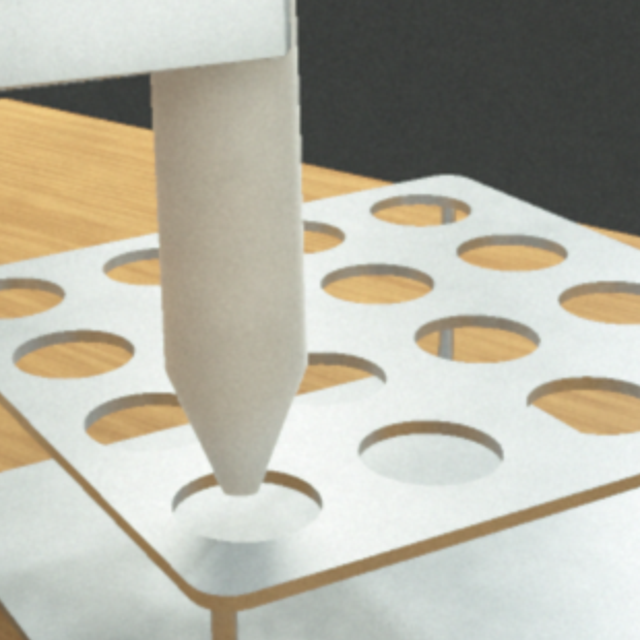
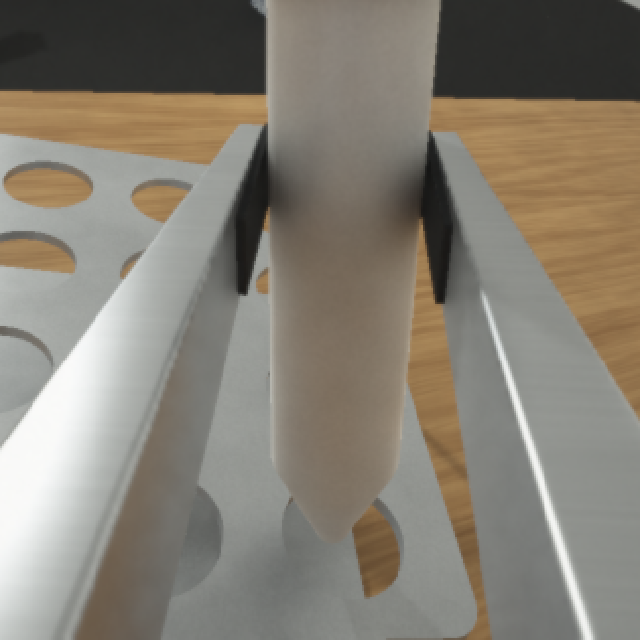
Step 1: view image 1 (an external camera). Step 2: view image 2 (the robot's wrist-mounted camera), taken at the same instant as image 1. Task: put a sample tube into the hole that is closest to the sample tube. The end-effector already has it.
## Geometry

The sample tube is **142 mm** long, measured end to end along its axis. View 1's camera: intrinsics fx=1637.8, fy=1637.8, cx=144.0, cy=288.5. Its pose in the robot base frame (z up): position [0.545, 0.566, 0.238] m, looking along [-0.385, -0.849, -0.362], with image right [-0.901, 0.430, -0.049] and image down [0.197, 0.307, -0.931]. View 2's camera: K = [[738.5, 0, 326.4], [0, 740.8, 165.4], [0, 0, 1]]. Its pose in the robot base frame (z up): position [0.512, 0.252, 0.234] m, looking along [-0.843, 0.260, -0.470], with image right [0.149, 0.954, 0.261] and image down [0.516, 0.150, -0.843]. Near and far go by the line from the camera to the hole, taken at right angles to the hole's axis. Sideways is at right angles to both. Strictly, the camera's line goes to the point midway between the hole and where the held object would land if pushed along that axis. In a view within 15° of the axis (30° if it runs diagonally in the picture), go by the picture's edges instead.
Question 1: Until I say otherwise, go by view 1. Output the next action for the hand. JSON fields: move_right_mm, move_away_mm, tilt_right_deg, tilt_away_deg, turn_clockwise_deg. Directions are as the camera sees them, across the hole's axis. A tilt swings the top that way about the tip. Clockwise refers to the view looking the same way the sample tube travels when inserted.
{"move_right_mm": 1.1, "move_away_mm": -2.8, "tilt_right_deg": 1, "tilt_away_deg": -14, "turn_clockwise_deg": 0}
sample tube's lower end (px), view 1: (240, 492)
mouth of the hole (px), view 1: (246, 503)
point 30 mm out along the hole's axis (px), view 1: (242, 364)
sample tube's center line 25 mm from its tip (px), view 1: (235, 367)
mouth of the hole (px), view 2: (343, 534)
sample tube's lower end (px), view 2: (331, 530)
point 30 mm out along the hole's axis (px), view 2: (380, 449)
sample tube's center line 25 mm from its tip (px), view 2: (335, 450)
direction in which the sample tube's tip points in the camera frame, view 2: [-0.02, 0.91, 0.42]
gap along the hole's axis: 1.0 mm
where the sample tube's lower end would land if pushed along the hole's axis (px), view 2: (330, 533)
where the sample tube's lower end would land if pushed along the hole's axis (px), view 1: (240, 496)
